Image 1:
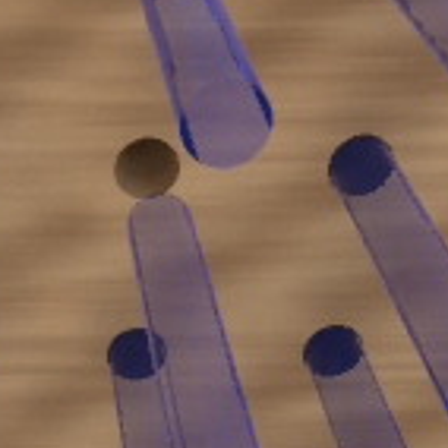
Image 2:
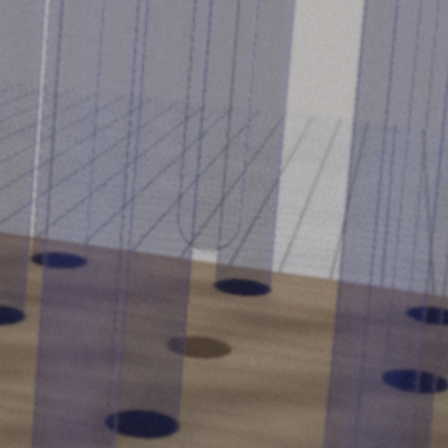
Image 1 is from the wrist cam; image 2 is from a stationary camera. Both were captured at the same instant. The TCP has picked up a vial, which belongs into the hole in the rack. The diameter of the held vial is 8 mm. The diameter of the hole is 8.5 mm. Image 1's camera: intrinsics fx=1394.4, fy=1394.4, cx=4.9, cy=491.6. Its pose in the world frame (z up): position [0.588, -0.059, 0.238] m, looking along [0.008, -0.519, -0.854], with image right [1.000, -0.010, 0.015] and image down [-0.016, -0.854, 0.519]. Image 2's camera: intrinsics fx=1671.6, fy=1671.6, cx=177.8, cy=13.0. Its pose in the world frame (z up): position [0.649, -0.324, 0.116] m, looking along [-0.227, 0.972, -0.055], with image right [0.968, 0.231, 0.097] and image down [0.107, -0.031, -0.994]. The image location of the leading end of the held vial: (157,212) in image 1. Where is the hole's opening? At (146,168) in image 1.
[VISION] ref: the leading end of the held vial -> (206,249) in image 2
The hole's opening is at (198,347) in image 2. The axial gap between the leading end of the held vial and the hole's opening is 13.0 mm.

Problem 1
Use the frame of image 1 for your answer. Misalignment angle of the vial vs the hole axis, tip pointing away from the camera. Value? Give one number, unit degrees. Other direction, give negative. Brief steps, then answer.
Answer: If it were straight, the vial would be seen about 26° from end-on
It's seen about 26° from end-on
Its tail end leans 26 - 26 = 0°
Answer: 0

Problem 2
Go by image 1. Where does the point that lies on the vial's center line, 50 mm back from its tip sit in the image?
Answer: (212,443)

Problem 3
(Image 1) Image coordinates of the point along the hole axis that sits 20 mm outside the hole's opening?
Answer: (163,237)

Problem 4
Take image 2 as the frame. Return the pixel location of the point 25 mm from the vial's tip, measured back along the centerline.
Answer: (222,55)

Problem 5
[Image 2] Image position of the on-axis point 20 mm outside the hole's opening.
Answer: (211,195)

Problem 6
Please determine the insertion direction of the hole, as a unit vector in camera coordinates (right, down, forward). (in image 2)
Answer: [-0.08, 0.99, 0.14]

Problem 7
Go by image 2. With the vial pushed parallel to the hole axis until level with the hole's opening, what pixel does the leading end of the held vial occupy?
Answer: (198,347)

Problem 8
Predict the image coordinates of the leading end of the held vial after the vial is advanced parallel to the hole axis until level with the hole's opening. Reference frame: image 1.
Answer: (146,169)
